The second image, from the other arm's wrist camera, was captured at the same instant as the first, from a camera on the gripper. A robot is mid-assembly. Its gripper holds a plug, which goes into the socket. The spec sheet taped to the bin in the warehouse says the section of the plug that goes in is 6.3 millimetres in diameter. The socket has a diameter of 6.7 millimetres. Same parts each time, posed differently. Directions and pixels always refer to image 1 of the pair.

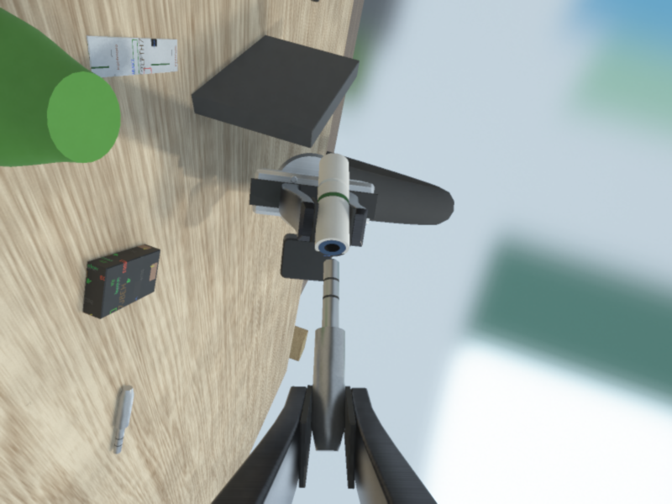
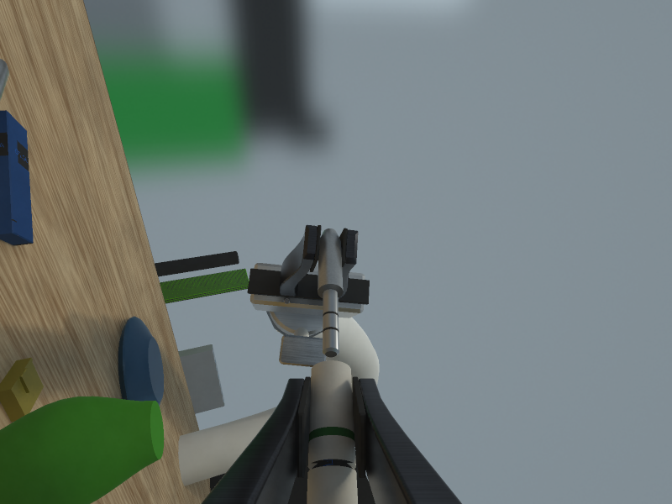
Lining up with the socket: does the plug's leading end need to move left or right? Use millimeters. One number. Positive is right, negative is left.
0.0
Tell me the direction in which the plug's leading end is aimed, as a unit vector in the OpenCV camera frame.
[0.02, -0.85, 0.52]

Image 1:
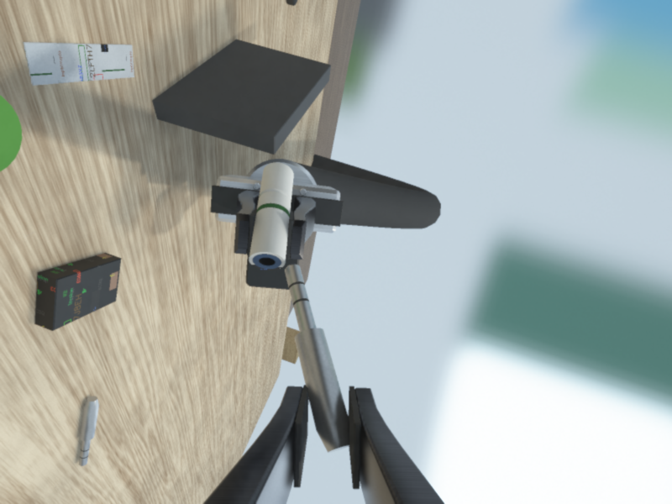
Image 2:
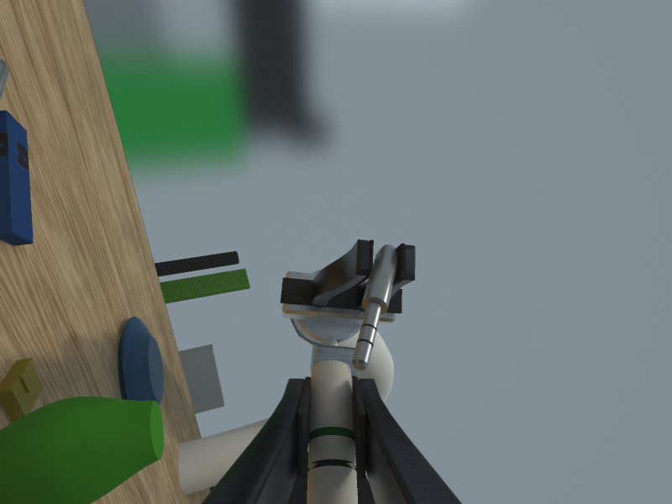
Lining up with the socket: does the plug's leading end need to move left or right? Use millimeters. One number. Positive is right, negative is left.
-10.2
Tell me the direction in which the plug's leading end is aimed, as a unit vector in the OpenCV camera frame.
[-0.27, -0.81, 0.53]

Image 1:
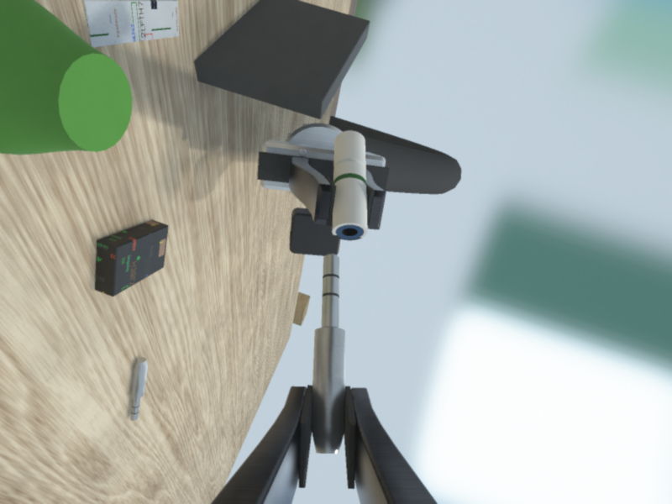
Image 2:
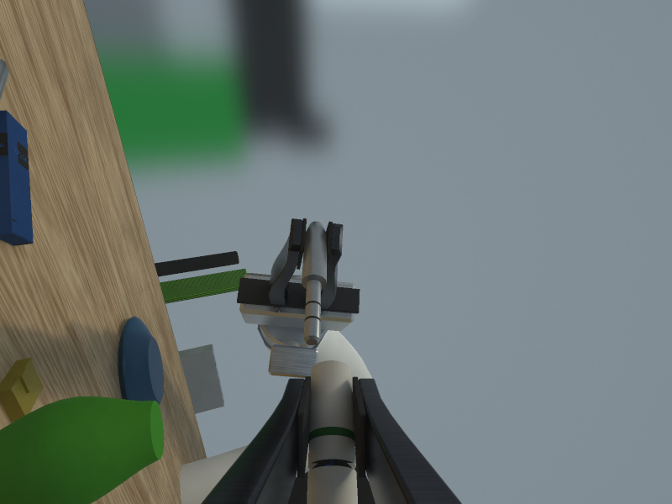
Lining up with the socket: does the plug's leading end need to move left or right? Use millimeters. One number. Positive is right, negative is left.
+7.3
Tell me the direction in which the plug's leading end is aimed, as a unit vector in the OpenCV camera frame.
[0.02, -0.90, 0.44]

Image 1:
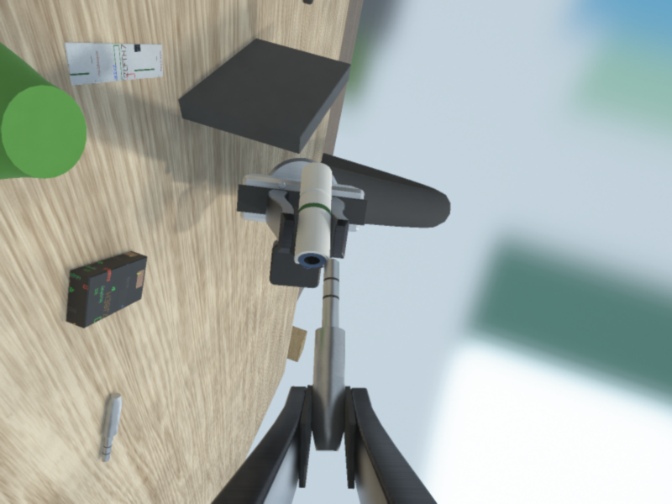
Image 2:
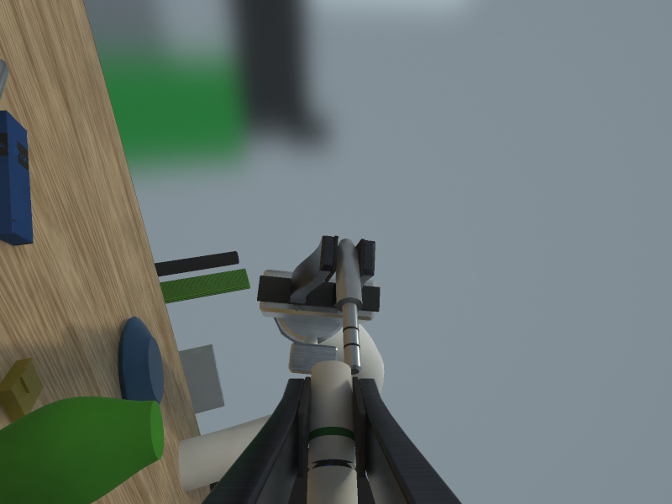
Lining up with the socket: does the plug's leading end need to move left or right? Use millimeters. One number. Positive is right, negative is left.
-8.1
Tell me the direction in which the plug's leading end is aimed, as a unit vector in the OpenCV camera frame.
[0.02, -0.85, 0.52]

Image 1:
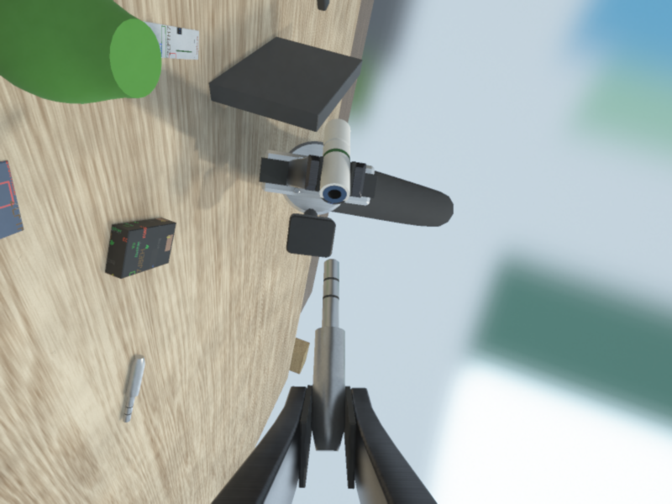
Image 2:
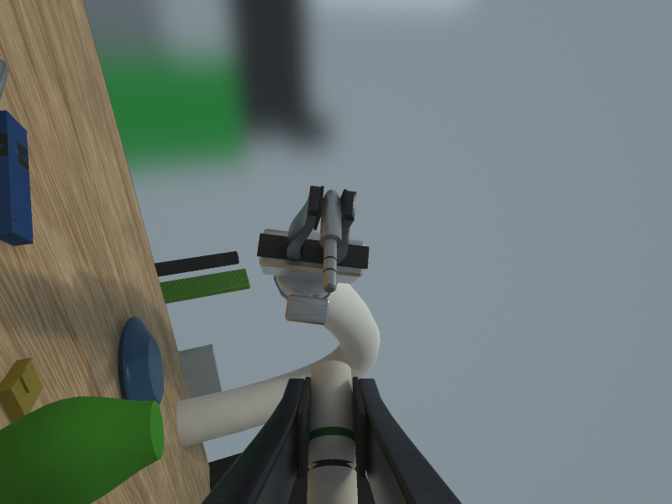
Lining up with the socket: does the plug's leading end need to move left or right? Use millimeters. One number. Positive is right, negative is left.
0.0
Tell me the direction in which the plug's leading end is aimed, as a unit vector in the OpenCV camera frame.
[0.02, -0.85, 0.52]

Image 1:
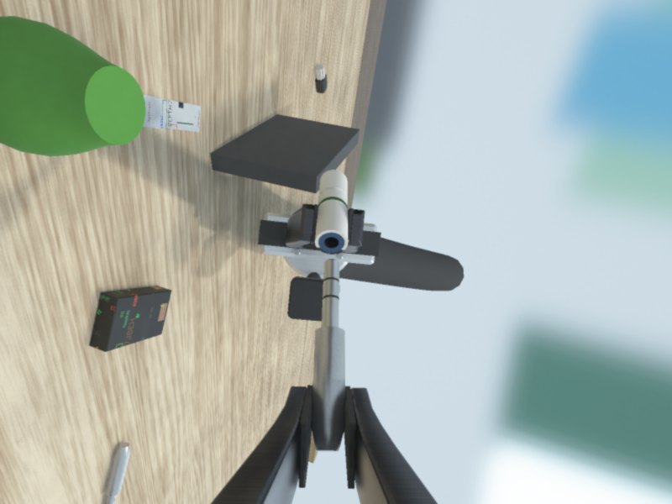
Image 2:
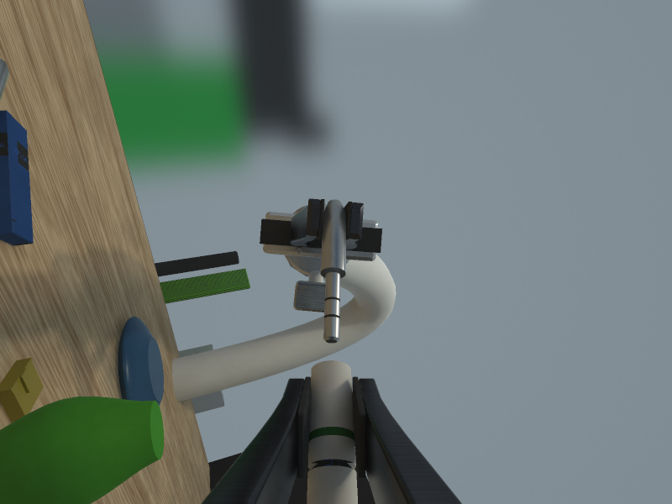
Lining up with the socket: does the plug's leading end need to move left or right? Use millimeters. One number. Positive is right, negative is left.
-0.4
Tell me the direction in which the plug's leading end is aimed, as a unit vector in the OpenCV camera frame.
[0.02, -0.85, 0.52]
